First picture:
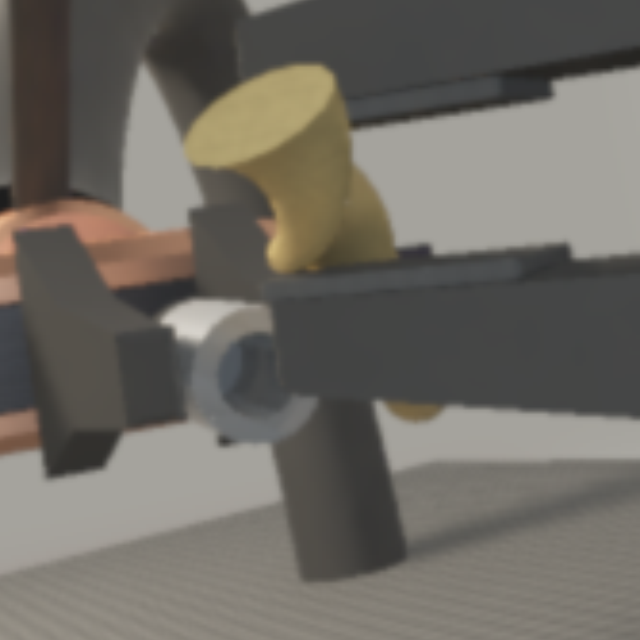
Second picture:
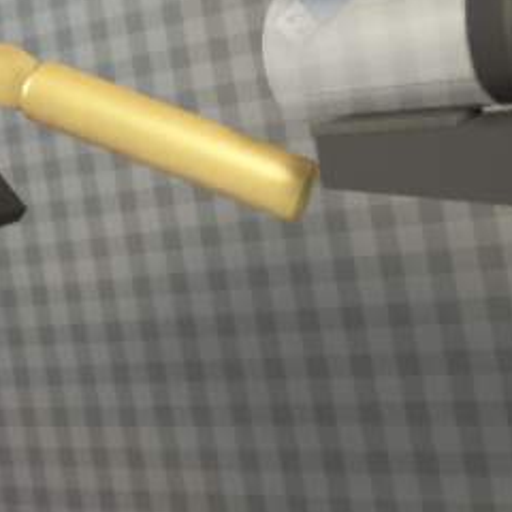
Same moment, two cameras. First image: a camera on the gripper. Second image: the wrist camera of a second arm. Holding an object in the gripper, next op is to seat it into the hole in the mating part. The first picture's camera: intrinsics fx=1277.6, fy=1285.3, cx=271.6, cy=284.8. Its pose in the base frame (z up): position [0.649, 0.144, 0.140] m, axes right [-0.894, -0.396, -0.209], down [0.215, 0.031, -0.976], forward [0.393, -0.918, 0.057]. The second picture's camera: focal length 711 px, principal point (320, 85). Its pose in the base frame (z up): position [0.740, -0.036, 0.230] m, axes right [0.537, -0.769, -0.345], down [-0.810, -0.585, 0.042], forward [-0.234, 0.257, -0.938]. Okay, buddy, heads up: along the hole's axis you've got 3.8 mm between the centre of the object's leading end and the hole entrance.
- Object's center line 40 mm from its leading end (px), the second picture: (64, 99)
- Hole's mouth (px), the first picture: (258, 375)
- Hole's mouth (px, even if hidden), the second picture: (298, 56)
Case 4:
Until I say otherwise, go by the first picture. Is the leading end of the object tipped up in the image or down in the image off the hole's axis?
Down
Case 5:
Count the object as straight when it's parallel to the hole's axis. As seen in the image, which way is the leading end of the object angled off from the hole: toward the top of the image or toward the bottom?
bottom
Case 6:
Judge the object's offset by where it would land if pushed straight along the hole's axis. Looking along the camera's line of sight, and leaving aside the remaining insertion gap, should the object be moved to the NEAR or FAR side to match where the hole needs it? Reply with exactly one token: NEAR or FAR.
NEAR
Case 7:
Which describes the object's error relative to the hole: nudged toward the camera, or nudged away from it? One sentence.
It's nudged away from the camera.
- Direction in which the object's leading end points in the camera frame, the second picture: [0.93, 0.35, -0.10]
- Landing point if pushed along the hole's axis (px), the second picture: (332, 193)
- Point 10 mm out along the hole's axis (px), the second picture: (238, 63)
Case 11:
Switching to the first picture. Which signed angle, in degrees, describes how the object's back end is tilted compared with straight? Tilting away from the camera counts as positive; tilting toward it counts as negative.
-32.9°
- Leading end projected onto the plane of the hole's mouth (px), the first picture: (404, 384)
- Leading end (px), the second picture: (309, 194)
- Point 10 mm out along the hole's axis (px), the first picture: (284, 381)
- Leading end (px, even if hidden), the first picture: (416, 387)
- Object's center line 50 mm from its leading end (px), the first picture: (368, 304)
